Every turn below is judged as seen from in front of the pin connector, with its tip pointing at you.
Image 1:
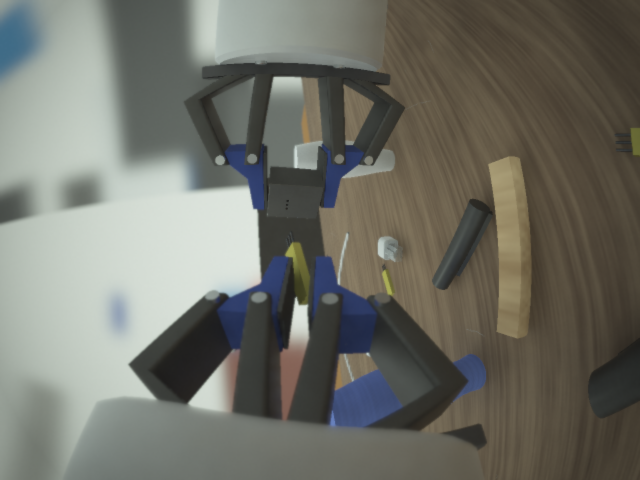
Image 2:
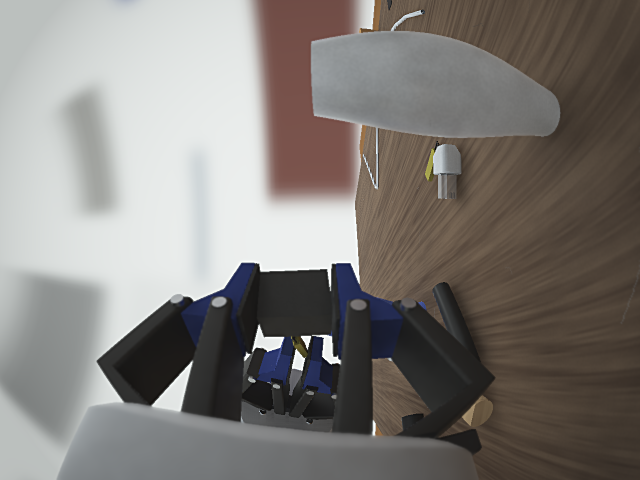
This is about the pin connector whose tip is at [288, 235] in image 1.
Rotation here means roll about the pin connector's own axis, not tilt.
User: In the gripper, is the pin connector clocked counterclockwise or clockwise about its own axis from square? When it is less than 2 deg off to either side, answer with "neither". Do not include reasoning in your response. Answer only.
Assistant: Counterclockwise
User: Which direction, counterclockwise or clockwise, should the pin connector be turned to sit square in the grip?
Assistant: Clockwise
